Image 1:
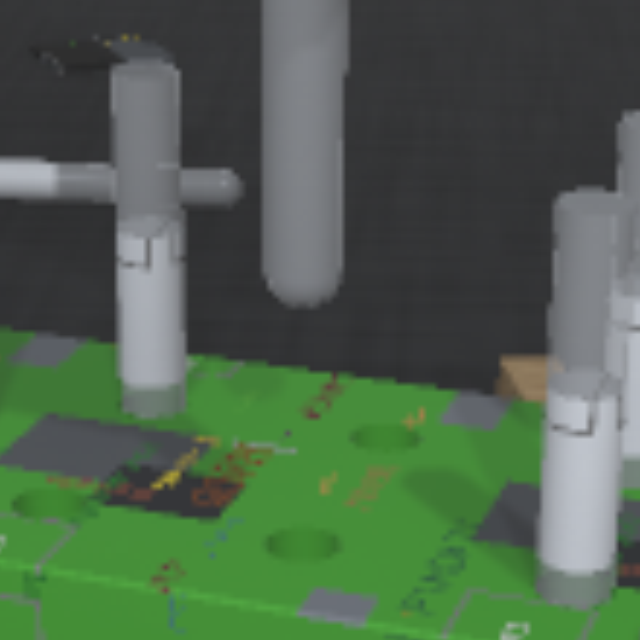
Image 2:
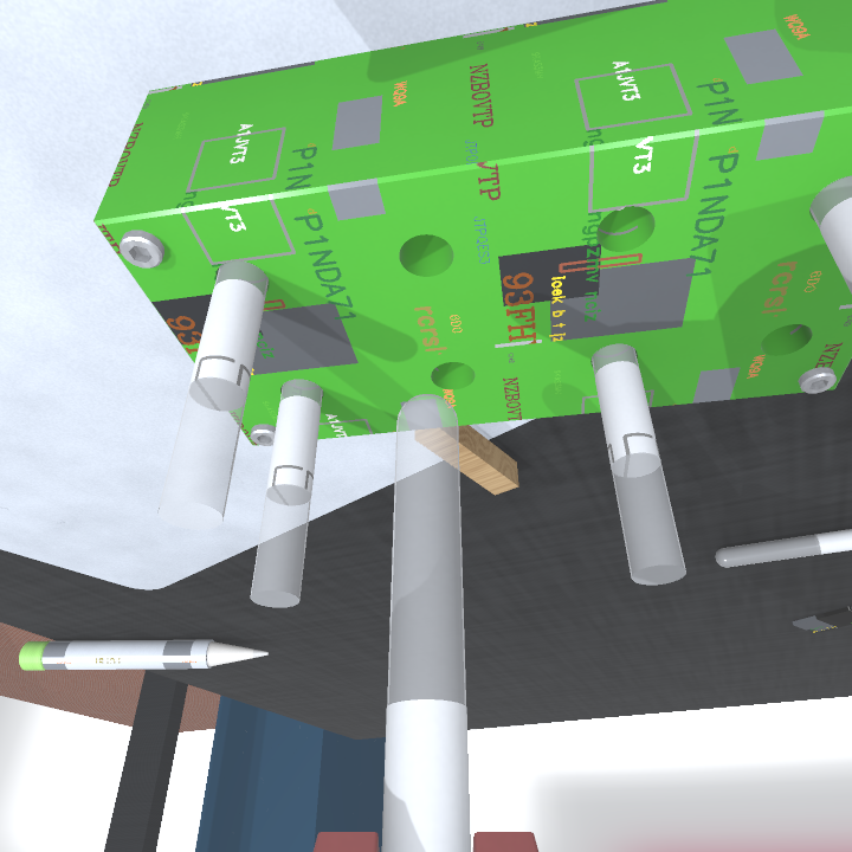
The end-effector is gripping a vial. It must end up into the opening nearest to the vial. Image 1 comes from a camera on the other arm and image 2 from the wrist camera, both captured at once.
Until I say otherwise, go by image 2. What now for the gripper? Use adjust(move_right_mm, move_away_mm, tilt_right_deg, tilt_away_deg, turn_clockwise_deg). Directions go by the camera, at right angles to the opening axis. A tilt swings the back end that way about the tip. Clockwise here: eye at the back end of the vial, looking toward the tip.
adjust(-0.1, -0.2, 0, 0, 0)
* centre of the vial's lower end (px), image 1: (303, 303)
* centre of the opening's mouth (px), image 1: (302, 544)
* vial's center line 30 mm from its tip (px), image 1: (304, 29)
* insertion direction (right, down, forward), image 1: [-0.01, 0.91, 0.42]
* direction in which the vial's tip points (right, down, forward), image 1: [-0.01, 0.91, 0.42]
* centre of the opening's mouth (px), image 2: (426, 256)
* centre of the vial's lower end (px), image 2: (427, 400)
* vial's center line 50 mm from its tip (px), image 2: (426, 817)
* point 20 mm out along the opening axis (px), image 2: (426, 349)
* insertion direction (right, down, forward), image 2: [0.00, -0.82, 0.57]
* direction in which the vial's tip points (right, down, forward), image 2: [0.00, -0.82, 0.57]
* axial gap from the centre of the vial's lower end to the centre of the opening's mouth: 29.1 mm
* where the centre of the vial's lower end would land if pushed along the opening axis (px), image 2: (427, 257)
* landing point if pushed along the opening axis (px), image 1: (302, 543)
